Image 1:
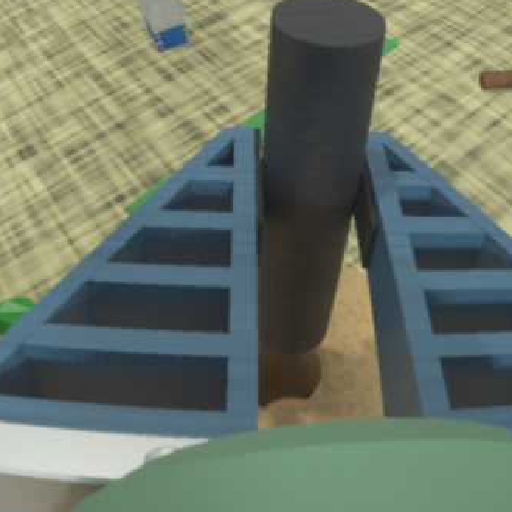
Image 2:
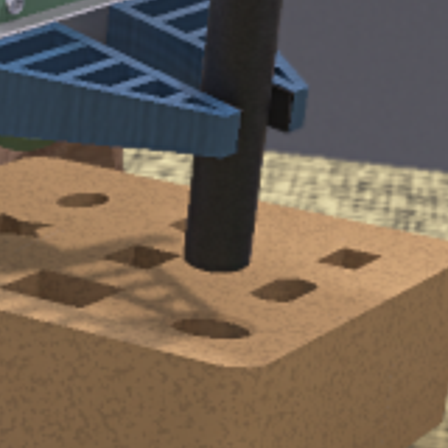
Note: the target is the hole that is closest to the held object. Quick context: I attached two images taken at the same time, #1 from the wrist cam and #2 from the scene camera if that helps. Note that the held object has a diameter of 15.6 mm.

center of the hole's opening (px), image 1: (278,368)
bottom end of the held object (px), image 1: (289,322)
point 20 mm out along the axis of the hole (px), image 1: (270,323)
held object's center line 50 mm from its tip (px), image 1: (317,115)
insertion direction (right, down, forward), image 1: [0.16, 0.69, 0.70]
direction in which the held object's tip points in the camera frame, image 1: [0.00, 0.77, 0.64]
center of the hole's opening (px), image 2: (211,325)
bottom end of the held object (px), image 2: (216,258)
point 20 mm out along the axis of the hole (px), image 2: (222,241)
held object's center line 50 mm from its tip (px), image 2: (240,47)
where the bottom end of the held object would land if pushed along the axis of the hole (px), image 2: (207,329)
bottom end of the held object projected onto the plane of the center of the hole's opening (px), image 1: (294,361)
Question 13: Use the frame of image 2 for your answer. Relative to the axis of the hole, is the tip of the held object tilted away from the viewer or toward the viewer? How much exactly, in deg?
away, 11 degrees
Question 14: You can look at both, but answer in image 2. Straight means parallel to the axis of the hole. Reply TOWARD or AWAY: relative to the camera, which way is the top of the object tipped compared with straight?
TOWARD
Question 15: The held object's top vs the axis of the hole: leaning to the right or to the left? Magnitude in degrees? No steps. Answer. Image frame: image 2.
left, 1 degree
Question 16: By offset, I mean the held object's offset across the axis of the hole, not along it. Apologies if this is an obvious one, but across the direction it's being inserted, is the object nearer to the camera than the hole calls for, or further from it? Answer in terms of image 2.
nearer
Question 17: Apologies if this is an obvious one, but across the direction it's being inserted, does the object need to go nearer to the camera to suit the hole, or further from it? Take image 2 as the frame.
further
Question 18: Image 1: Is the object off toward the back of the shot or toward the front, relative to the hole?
Toward the back
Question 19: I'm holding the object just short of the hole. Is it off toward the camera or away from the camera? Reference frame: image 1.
It's off away from the camera.
